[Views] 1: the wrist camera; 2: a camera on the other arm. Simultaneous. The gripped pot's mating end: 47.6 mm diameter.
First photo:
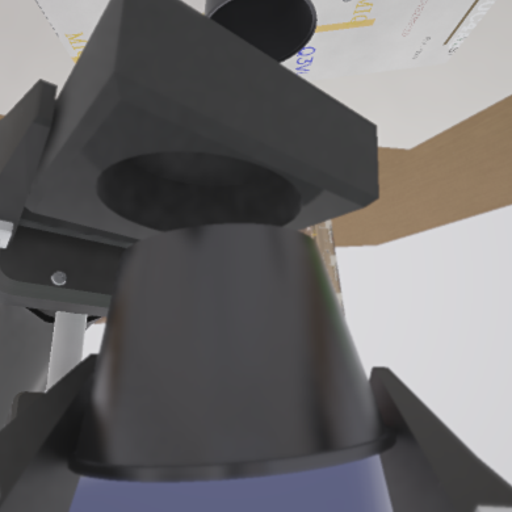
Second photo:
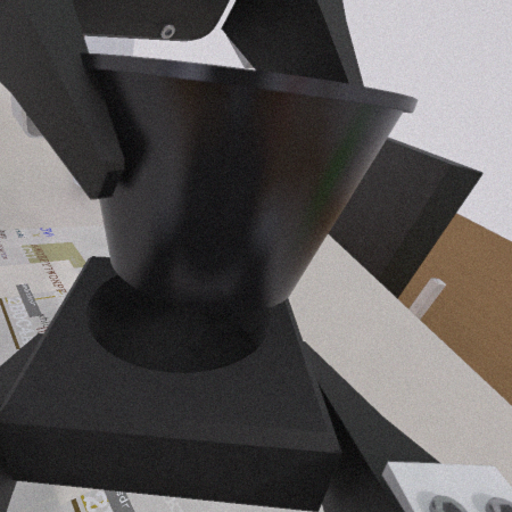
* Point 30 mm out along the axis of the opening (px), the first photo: [191, 325]

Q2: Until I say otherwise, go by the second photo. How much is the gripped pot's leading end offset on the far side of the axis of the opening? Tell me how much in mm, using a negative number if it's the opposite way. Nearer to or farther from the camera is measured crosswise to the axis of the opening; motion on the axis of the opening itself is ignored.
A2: 2

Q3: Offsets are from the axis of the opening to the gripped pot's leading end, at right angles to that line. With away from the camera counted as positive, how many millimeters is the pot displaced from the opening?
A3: 2 mm
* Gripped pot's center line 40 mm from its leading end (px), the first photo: [231, 430]
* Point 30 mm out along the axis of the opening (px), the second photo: [181, 202]
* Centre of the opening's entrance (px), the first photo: [200, 204]
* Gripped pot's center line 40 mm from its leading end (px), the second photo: [231, 95]
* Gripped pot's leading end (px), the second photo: [201, 262]
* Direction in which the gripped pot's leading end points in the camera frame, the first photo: [-0.07, -0.97, 0.23]
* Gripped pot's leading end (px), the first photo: [220, 259]
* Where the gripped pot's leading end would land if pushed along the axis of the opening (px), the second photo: [198, 303]

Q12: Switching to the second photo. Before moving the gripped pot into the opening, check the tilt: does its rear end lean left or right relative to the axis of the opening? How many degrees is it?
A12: Right, 6 deg

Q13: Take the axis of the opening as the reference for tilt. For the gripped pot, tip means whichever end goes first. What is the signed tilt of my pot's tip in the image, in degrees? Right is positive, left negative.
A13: -6°

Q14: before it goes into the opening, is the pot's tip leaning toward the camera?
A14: yes

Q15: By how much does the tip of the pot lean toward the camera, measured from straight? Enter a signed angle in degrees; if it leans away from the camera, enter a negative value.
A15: 4°
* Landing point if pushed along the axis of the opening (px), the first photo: [223, 208]
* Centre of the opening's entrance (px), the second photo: [178, 306]

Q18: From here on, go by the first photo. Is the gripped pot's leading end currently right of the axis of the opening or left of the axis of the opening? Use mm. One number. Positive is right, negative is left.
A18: 6
